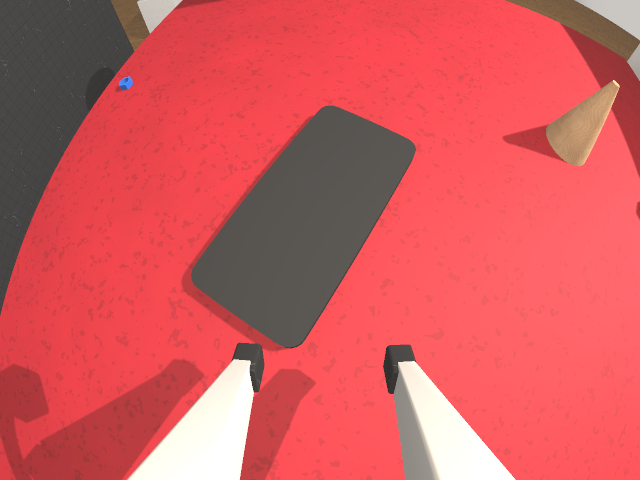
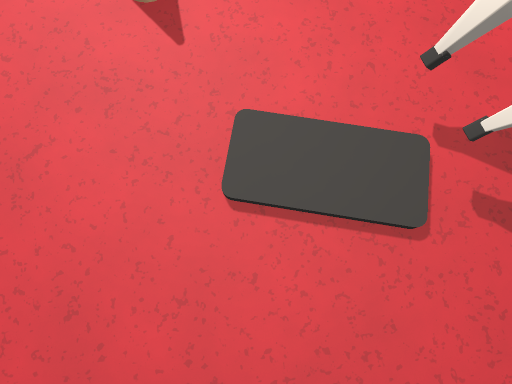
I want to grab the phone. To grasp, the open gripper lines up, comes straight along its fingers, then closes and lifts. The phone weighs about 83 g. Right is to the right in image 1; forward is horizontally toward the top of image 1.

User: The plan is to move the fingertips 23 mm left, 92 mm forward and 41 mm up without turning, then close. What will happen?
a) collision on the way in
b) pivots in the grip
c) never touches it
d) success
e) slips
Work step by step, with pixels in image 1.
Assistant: Open fingertips: [207, 110] and [326, 104]
Their height above the table: 82 mm
Way in: clear.
Between the pads: nothing. They close 98 mm to the side of it.
Answer: c

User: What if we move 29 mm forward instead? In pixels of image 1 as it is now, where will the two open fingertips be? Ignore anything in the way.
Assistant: [266, 287] and [381, 288]

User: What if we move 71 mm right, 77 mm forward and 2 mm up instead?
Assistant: [419, 186] and [504, 192]
